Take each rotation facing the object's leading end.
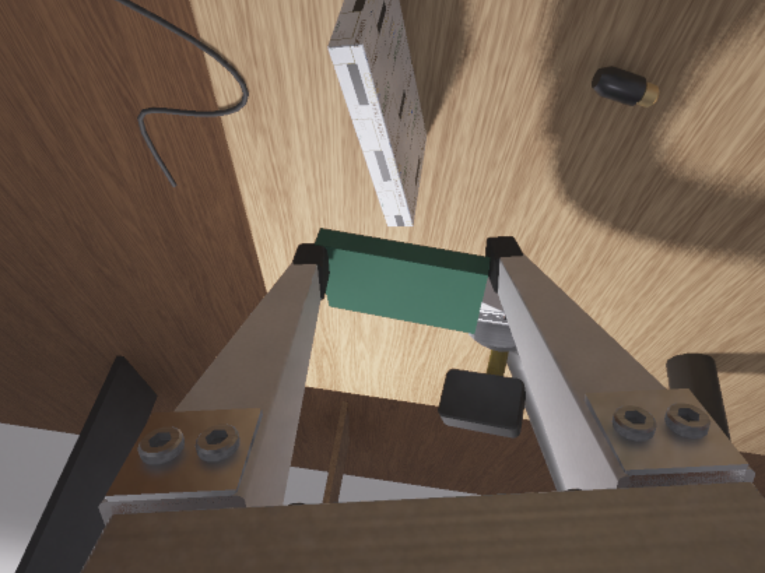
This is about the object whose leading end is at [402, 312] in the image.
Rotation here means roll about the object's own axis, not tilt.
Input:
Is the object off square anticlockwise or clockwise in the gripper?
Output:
Anticlockwise

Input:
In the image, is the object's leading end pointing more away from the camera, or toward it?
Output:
Away
